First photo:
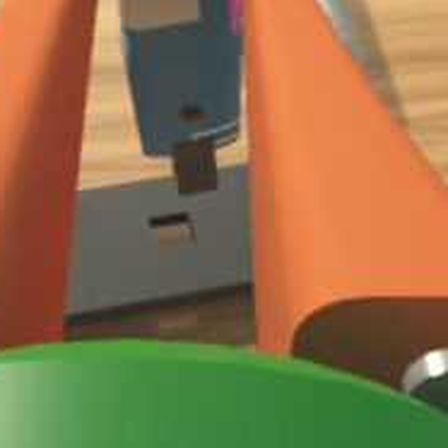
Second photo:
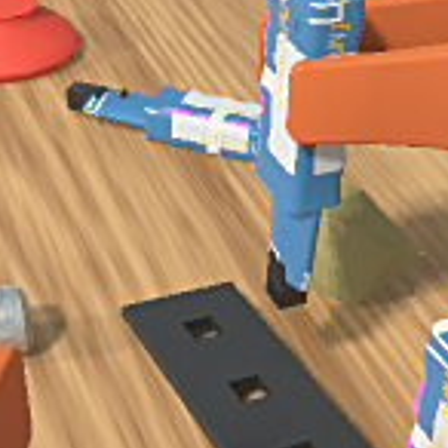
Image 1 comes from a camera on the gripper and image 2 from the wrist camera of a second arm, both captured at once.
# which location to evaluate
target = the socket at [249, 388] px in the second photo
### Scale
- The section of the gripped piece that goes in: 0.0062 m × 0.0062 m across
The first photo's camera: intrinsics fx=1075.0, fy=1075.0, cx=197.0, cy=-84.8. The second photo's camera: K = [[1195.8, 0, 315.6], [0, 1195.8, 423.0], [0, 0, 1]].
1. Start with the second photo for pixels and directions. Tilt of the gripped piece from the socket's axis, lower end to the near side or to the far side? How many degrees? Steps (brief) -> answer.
If it were straight, the gripped piece would be seen about 56° from end-on
It's seen about 52° from end-on
Its rear end leans 56 - 52 = 4° to the near side, so its lower end points to the far side
Answer: 4 deg to the far side
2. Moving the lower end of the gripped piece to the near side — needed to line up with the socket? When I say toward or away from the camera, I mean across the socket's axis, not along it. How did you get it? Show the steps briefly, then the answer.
The second photo: lower end at (285, 298), socket at (249, 388)
The first photo: lower end at (195, 179), socket at (172, 229)
Let g be the gap along the axis, d the offset away from the second photo's camera, and s the offset to the right in the second photo
s ≈ 6.1 mm
In the second photo it looks 18.4 mm out along the axis: 0.78 g + 0.63 d - 0.01 s = 18.4
In the first photo it looks 3.7 mm across the axis (right is positive): 0.95 d - 0.32 s = 3.7
Solving: g = 18.9 mm, d = 5.9 mm
Answer: yes
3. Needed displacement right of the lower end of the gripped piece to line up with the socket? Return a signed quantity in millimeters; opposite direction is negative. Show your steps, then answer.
Lower end at (285, 298), socket at (249, 388)
Gap along the axis ≈ 18.9 mm
Pushed straight in, it lands at (280, 372)
Its miss has a component of 29.1 px right
Scale that way ≈ 4.79 px/mm
Offset = 29.1 / 4.79 = 6.1 mm
Answer: -6.1
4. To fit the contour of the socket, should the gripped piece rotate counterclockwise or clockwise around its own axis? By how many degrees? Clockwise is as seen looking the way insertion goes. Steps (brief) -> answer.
Across its lower end, its midline runs from (271, 301) to (299, 295)
Matched to the socket, that would run from (272, 301) to (299, 294)
So it's rolled about 2° clockwise
Answer: 2 deg counterclockwise
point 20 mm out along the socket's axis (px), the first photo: (170, 141)
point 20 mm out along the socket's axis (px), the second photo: (254, 308)
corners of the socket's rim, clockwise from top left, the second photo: (226, 382), (257, 374), (272, 393), (241, 402)
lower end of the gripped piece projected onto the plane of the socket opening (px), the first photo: (195, 264)
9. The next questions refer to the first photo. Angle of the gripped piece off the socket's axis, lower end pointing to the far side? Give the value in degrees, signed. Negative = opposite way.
0
